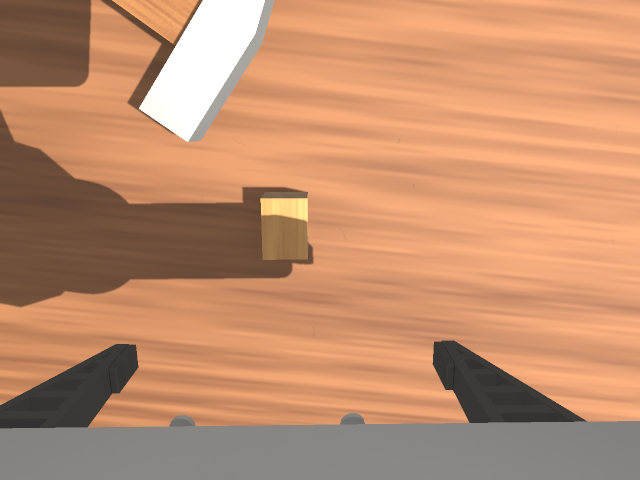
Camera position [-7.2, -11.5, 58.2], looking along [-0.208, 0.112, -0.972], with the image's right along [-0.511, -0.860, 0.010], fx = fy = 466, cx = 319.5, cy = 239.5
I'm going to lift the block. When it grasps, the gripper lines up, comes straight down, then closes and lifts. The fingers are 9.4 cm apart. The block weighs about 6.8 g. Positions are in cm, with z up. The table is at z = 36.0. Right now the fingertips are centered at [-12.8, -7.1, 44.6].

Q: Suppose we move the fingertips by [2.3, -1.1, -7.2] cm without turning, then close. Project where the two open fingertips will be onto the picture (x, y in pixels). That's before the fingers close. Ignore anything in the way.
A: [184, 228] and [391, 227]

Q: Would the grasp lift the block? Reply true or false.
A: true

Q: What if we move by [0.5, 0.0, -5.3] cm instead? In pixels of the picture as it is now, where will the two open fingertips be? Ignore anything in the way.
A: [176, 286] and [396, 284]

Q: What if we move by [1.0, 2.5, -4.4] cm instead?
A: [112, 313] and [340, 311]
